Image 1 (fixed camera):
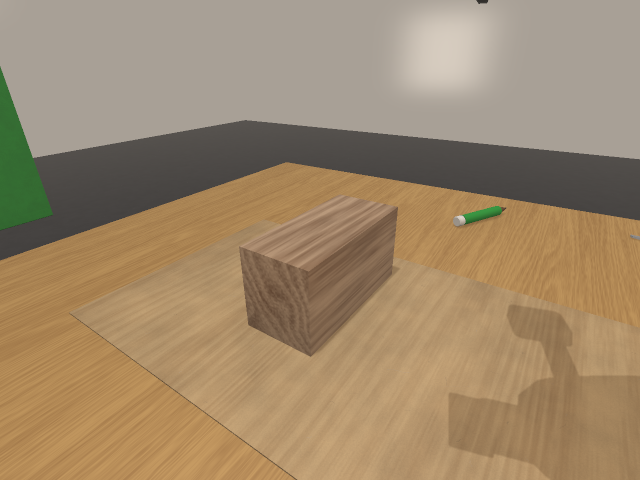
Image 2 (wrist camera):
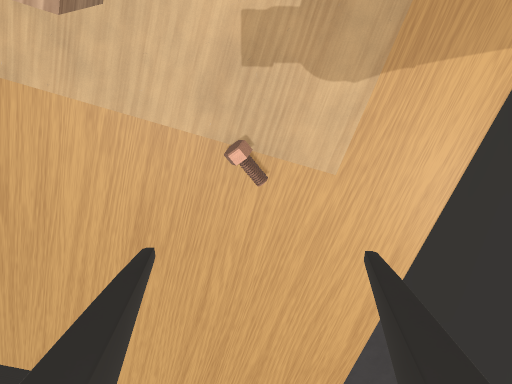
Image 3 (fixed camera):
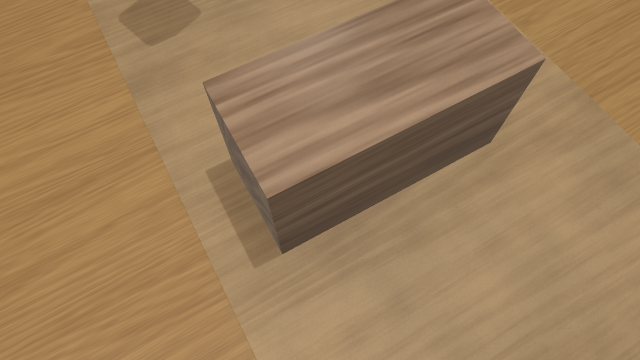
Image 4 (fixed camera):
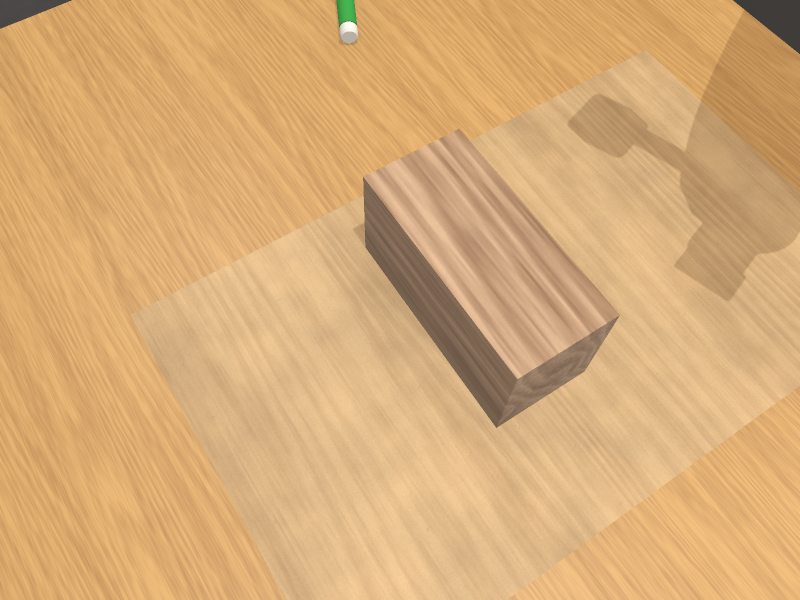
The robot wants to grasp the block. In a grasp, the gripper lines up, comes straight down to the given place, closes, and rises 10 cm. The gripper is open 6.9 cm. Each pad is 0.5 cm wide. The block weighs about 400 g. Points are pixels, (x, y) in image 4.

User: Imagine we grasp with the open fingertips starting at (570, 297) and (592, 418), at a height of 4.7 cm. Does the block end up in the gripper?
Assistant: No.
